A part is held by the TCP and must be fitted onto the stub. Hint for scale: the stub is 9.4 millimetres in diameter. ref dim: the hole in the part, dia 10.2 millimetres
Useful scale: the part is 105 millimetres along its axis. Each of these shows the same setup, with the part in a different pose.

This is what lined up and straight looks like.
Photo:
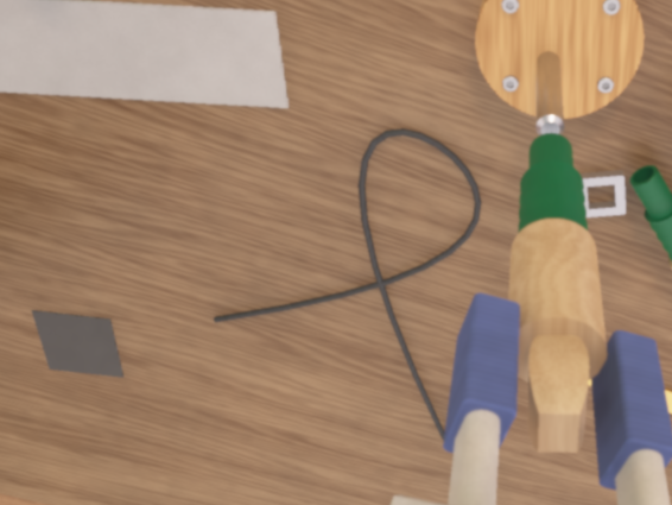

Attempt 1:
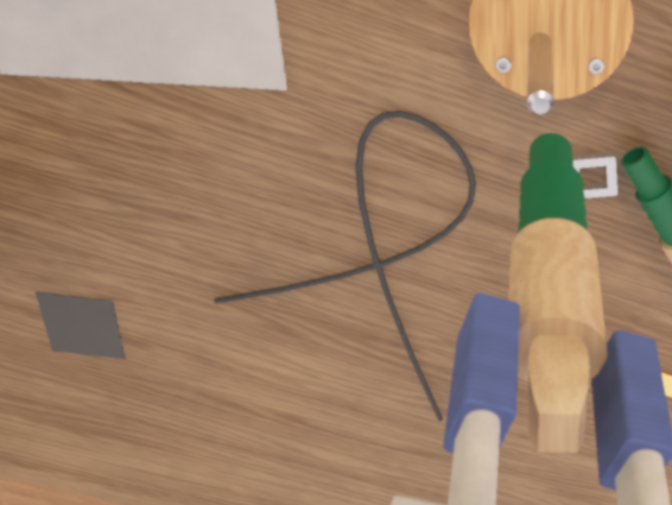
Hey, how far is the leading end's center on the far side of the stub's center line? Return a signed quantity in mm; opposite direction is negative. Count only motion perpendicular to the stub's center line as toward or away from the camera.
3.4

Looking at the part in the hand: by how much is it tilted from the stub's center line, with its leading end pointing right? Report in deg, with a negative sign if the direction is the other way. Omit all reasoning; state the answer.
0

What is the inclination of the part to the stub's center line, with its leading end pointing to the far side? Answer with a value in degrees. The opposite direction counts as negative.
0

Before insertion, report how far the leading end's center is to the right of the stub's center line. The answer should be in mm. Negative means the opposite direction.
3.1

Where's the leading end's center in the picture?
(550, 151)

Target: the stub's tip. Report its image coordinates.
(540, 105)

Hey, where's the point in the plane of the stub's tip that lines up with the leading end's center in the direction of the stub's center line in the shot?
(549, 114)

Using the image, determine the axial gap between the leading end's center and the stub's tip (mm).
24.5 mm

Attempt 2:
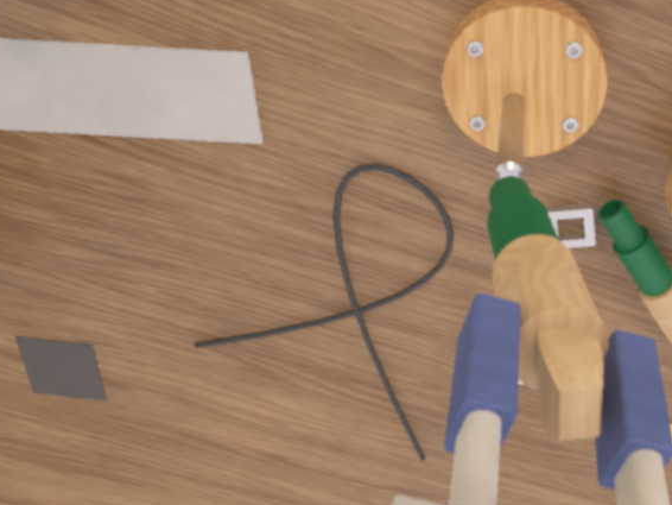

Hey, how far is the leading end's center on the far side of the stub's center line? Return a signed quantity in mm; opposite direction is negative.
-1.5

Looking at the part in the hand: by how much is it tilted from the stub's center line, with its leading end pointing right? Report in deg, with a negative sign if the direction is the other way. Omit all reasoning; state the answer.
-9

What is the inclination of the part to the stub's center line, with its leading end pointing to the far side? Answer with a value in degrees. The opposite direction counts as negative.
11

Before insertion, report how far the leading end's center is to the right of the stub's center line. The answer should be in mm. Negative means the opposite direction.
0.5

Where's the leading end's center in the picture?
(509, 195)

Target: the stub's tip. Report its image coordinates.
(509, 176)

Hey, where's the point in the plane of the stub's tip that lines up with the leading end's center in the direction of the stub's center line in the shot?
(510, 172)

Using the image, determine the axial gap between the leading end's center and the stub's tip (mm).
13.4 mm

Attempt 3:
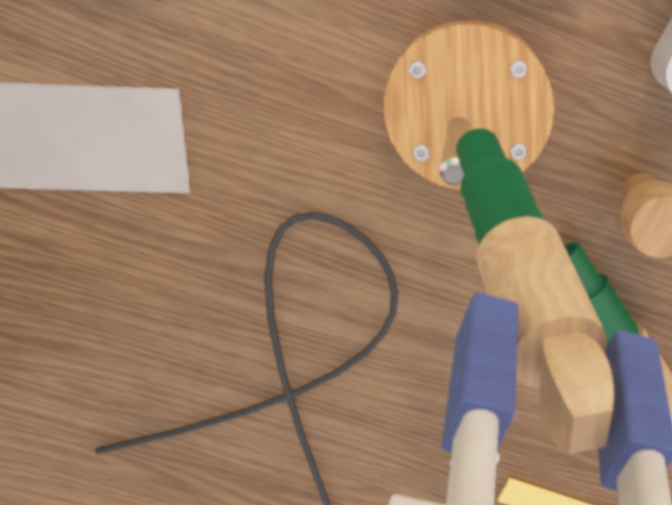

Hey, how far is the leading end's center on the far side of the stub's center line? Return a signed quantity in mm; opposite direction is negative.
-10.4

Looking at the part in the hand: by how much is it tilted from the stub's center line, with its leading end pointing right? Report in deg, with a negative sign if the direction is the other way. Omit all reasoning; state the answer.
-13

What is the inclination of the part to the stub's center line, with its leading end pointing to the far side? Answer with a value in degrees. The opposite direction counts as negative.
-15

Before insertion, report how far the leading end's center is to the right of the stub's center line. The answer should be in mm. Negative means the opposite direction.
6.7

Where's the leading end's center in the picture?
(477, 146)

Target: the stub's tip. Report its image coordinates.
(454, 173)

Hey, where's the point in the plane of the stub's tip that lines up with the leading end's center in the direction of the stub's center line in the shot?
(477, 143)

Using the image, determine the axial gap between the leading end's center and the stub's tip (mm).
3.4 mm

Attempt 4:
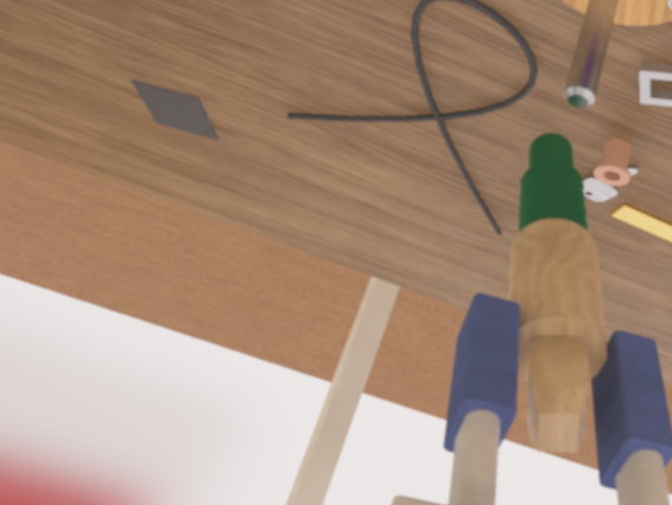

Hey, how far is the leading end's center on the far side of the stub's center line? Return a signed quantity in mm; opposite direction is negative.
20.7

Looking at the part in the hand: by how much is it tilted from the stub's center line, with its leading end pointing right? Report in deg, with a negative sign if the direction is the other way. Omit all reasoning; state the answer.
-9

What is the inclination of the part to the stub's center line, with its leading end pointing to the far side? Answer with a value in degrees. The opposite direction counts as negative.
28

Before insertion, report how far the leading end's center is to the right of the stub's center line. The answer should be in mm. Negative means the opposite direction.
-4.1

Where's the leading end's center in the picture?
(550, 151)

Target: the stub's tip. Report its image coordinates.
(578, 101)

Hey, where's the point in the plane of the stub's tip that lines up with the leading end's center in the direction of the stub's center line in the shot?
(555, 135)

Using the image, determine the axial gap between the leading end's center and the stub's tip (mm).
6.0 mm

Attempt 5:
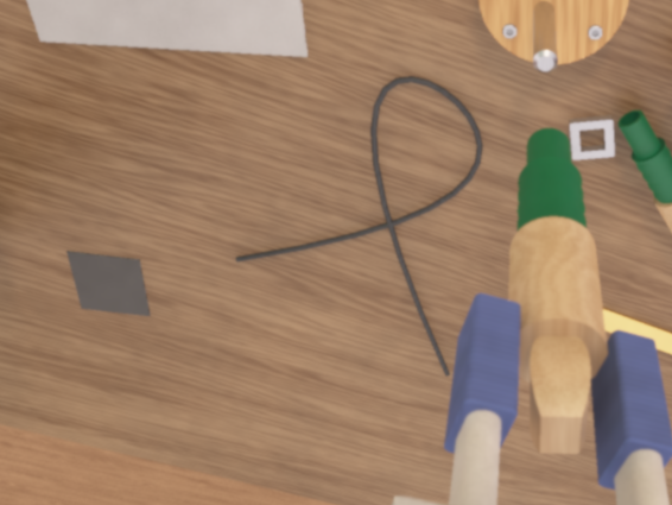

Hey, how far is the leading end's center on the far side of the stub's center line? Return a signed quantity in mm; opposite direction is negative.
2.7

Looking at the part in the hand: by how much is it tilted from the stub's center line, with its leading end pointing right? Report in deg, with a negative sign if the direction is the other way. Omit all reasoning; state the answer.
0

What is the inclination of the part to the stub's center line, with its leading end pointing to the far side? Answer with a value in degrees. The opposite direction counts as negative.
-1

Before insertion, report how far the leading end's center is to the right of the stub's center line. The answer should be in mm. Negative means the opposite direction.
0.2

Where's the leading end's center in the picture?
(548, 146)

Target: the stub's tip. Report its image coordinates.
(545, 63)

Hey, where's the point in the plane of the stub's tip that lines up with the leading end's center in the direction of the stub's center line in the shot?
(546, 70)

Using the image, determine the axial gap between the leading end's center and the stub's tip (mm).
55.5 mm

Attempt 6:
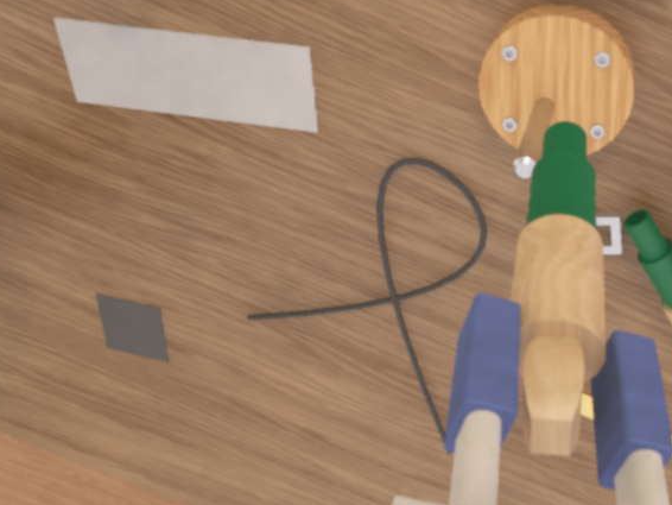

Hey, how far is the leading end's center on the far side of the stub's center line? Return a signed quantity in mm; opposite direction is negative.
-29.7

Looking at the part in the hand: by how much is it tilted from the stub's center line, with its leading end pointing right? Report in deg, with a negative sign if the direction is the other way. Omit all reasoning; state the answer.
-6

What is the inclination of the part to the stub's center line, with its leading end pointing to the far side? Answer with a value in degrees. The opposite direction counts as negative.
-4

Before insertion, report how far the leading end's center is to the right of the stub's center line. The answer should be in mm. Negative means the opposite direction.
10.4

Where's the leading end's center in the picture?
(565, 139)

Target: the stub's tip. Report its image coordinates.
(524, 170)

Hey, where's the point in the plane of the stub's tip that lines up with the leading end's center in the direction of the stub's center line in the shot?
(573, 106)

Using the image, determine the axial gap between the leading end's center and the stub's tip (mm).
24.5 mm

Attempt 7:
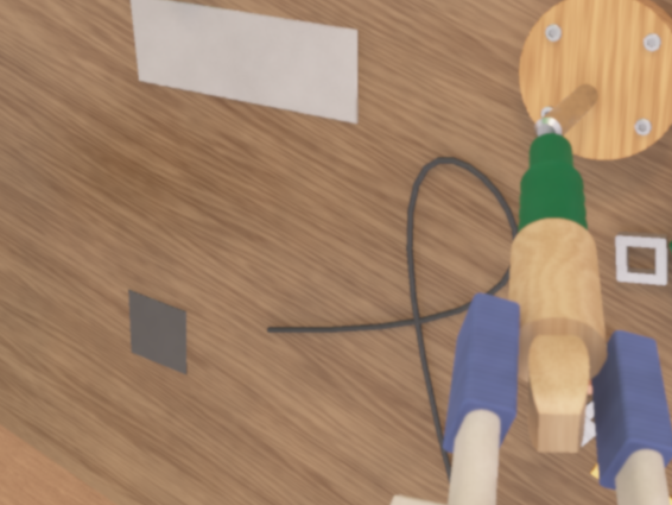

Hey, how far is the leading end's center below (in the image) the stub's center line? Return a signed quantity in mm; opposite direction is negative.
3.6

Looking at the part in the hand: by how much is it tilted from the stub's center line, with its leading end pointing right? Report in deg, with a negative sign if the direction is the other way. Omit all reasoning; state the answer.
-17

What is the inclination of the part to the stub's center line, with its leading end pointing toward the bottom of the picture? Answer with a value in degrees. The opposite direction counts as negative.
-13

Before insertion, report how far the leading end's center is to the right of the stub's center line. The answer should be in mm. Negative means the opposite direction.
3.8

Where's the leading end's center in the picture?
(550, 151)

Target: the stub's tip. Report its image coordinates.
(546, 132)

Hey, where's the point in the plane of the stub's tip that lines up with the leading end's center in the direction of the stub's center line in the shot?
(557, 144)

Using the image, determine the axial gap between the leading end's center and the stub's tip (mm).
7.7 mm
